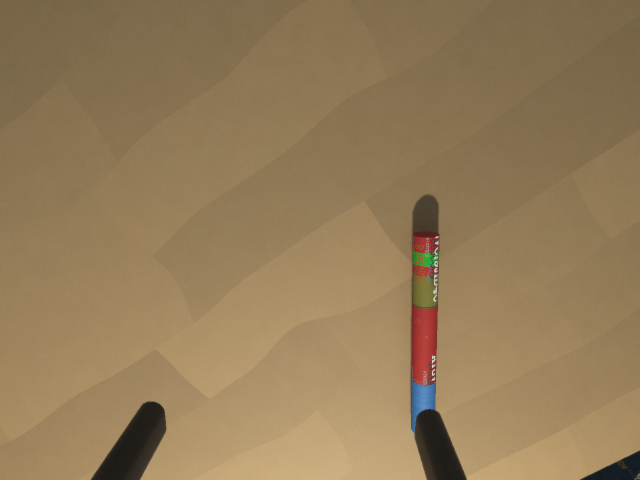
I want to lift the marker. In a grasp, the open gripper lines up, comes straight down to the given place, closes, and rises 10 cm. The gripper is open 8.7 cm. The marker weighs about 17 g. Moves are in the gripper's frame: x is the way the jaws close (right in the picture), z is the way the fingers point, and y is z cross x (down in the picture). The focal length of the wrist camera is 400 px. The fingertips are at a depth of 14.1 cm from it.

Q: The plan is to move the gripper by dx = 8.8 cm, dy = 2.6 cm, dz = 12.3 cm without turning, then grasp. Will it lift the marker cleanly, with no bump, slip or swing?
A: Yes

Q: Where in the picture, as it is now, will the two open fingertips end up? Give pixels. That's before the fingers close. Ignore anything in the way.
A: (373, 329) and (504, 332)

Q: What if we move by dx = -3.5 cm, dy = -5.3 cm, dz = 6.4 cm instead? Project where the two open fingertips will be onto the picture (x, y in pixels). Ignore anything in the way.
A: (137, 227) and (319, 232)

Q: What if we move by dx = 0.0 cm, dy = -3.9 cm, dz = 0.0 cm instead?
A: (158, 317) and (424, 324)

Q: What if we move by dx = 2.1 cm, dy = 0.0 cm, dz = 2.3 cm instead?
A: (240, 380) and (453, 386)

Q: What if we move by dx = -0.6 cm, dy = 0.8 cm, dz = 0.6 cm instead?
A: (158, 423) and (391, 430)

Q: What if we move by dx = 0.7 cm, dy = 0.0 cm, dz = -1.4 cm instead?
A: (171, 448) and (445, 456)

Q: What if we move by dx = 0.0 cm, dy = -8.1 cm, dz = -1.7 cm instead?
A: (119, 195) and (453, 203)

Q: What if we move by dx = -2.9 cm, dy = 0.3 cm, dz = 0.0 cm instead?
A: (85, 422) and (330, 429)
